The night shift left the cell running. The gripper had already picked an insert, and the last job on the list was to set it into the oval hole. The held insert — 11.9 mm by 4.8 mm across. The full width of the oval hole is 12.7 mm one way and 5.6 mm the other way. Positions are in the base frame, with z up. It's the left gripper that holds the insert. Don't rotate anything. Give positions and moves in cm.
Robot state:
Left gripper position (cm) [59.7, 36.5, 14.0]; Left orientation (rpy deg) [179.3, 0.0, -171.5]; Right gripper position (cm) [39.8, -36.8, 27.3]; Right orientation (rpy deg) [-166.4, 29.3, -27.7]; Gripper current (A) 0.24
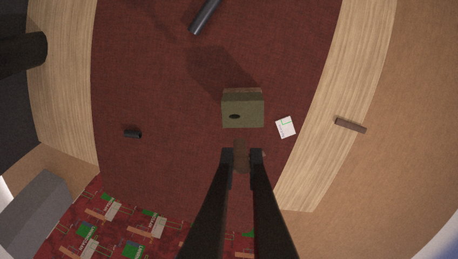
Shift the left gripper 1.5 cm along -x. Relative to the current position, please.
[-1.5, 0.0, 0.0]
